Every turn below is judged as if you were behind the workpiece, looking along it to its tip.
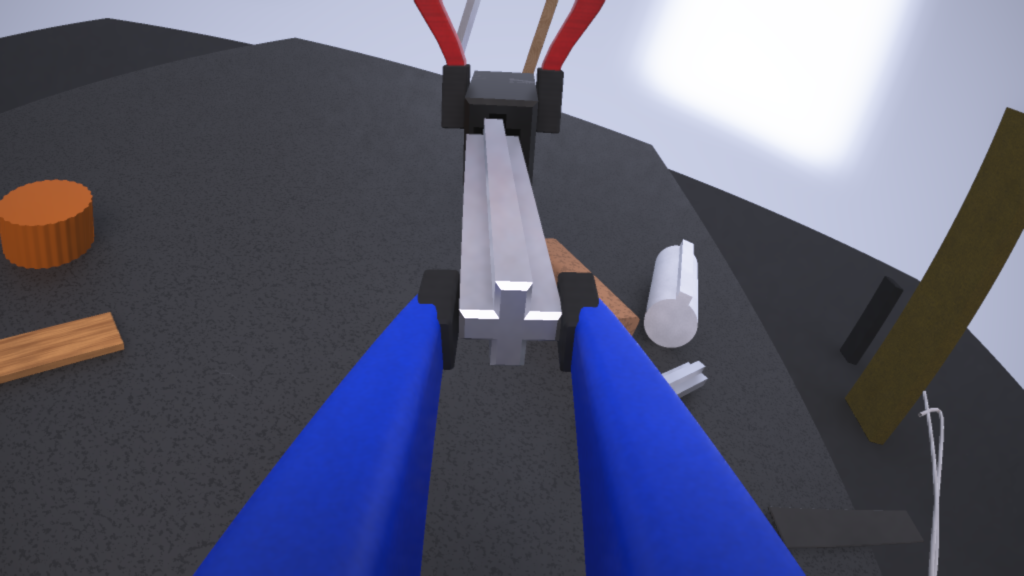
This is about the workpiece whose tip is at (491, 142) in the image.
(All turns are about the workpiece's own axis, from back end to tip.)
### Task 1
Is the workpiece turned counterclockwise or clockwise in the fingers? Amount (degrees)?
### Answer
2.9° clockwise
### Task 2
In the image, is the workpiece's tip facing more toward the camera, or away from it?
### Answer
Away
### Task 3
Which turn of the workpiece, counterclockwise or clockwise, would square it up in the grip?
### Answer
Counterclockwise
